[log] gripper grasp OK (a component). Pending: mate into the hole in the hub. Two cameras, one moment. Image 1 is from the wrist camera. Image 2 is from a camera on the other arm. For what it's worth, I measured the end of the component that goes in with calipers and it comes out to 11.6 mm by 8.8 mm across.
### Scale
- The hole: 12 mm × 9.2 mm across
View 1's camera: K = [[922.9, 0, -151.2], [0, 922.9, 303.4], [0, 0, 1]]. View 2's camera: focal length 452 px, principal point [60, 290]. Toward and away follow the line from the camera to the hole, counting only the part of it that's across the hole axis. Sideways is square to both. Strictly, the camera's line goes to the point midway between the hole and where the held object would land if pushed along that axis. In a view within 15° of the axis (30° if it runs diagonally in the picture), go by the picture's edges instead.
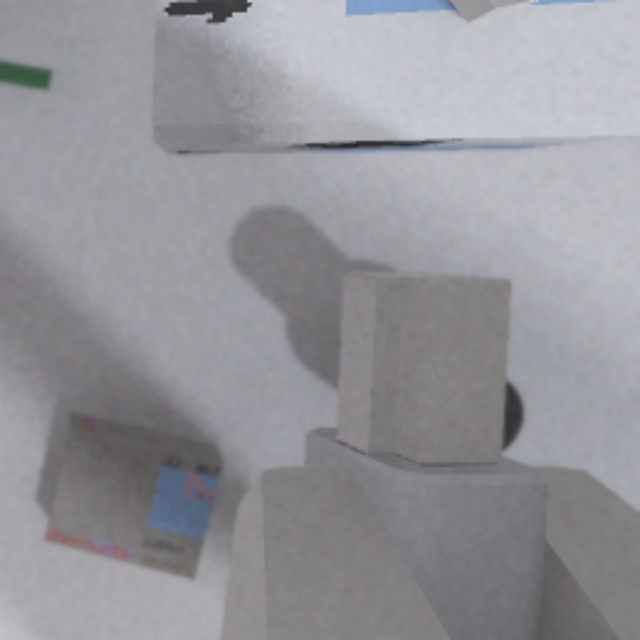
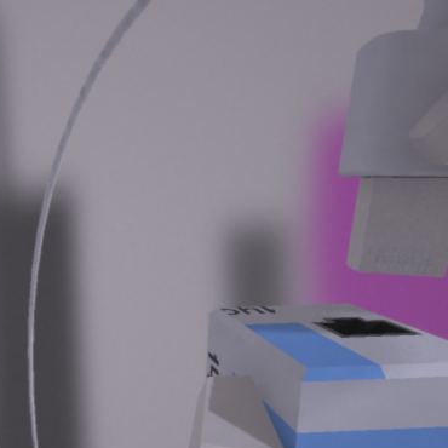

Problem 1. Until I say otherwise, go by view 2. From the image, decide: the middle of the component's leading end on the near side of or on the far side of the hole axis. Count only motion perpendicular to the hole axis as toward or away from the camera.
near side
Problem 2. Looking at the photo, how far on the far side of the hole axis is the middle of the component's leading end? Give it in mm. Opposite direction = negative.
-3
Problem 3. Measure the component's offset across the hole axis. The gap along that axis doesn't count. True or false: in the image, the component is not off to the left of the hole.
True
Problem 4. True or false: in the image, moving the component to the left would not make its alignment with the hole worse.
True
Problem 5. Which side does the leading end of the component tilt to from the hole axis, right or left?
left
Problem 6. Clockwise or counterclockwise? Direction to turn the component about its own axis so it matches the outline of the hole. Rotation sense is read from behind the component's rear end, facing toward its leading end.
counterclockwise
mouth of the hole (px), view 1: [377, 144]
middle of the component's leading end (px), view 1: [424, 274]
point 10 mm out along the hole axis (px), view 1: [369, 261]
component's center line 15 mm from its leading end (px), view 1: [415, 448]
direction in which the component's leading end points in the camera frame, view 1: [0.00, -1.00, -0.08]
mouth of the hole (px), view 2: [364, 328]
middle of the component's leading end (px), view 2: [392, 271]
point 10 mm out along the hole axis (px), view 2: [371, 272]
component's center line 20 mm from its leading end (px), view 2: [416, 143]
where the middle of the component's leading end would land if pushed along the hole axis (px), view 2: [383, 335]
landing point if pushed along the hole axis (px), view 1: [433, 143]
